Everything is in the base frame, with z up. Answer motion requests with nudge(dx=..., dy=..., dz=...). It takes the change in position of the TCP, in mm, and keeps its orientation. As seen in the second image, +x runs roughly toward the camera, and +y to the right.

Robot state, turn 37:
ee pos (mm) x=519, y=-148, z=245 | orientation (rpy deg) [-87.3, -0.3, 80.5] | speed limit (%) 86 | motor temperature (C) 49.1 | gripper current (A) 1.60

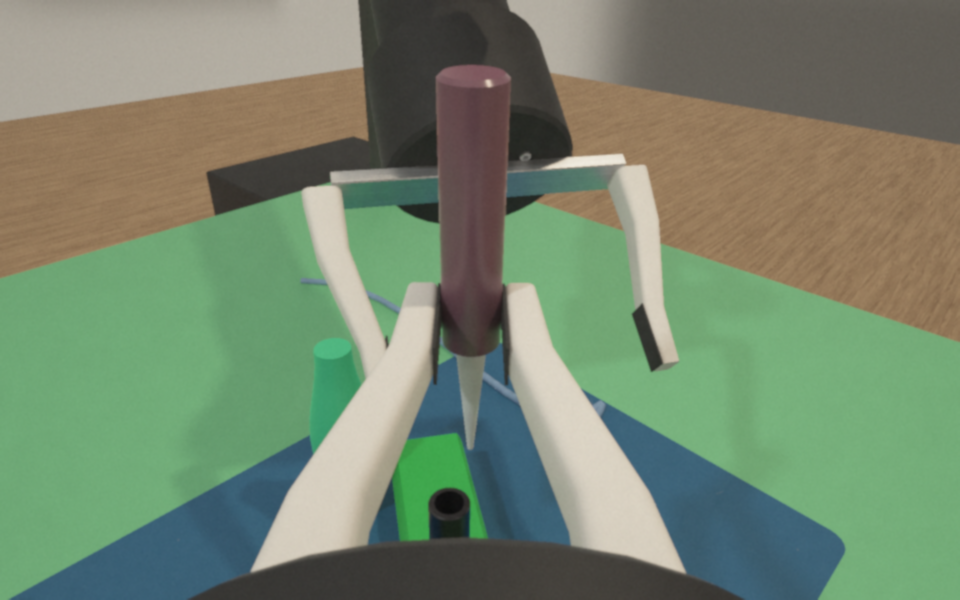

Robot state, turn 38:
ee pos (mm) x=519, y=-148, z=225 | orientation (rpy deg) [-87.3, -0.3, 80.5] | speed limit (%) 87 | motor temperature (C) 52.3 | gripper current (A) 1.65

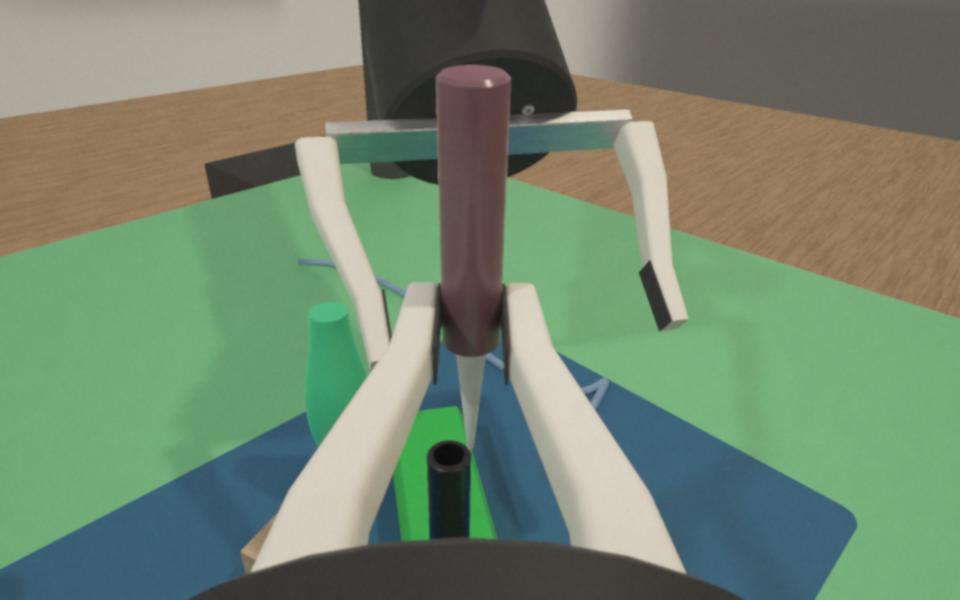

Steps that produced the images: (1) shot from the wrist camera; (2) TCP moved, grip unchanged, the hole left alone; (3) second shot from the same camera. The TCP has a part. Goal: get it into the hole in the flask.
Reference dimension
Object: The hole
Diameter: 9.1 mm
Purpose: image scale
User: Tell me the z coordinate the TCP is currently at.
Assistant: 225 mm

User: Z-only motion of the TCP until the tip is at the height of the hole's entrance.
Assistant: nudge(dx=0, dy=0, dz=0)

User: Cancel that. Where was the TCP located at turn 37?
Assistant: x=519, y=-148, z=245
